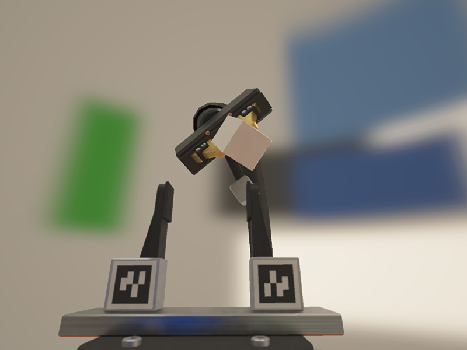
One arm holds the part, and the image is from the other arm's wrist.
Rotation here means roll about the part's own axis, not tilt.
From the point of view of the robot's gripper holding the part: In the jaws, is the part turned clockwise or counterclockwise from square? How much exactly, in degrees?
19° clockwise

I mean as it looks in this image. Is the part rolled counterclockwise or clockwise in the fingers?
counterclockwise

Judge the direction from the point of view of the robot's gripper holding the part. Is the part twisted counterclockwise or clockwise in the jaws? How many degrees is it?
19° clockwise
